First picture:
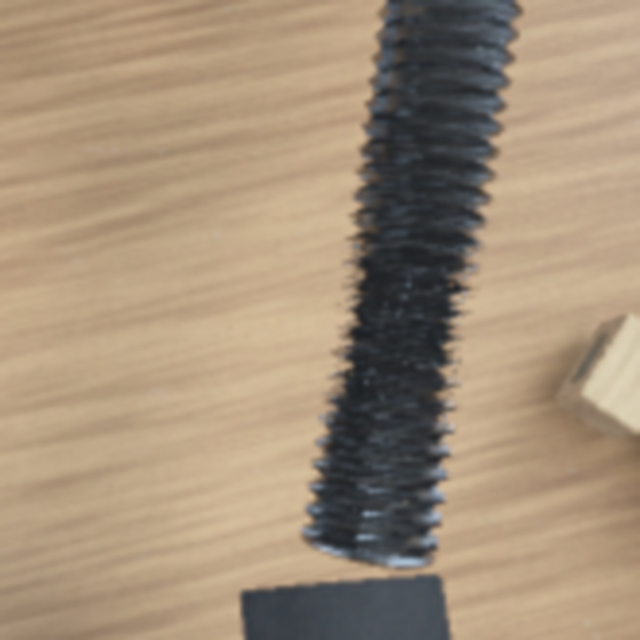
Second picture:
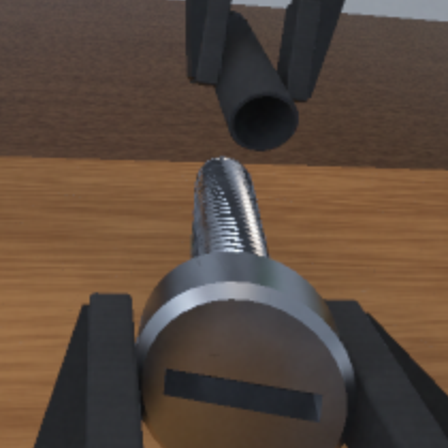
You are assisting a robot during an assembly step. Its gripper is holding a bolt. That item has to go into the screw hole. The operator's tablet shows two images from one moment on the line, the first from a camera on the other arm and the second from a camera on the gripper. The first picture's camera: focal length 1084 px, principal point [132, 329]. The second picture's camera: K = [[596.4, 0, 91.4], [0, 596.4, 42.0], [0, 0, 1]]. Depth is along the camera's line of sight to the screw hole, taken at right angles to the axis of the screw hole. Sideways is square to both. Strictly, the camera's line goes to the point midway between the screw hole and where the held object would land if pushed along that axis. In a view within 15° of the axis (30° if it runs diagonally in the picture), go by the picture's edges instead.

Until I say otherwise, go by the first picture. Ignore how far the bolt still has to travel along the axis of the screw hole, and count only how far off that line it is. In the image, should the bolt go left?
Yes

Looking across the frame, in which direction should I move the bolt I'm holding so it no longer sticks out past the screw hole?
To the left.

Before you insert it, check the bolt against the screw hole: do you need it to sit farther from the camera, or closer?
Closer

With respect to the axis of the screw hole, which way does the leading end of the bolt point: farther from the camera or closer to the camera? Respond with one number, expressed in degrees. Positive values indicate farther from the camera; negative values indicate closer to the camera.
15

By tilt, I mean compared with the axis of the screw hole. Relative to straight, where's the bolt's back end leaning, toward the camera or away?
It's leaning toward the camera.

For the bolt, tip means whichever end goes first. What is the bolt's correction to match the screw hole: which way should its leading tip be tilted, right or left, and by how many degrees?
Right, 16 degrees

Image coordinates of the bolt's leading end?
[366, 551]

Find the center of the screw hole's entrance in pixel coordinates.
[338, 582]

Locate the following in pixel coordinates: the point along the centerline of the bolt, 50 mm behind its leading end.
[433, 118]

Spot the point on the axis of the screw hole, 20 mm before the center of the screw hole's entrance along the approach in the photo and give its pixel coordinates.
[313, 381]

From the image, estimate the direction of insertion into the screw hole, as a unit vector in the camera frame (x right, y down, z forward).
[0.08, 0.96, -0.26]

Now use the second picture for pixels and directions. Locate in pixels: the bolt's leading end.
[223, 183]

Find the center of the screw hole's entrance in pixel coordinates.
[263, 122]

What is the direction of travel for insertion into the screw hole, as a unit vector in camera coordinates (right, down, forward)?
[0.02, -0.41, 0.91]

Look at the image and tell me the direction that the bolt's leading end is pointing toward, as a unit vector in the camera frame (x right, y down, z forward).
[0.19, -0.09, 0.98]

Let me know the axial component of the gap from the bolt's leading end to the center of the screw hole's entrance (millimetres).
3.6 mm

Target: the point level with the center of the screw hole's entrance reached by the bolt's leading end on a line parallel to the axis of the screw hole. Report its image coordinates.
[221, 175]

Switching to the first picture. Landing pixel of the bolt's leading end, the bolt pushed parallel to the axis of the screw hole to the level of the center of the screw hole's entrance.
[370, 583]

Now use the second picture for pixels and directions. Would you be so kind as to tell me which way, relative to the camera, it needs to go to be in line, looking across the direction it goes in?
Toward the camera

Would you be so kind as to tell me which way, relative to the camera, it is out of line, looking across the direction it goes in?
Away from the camera
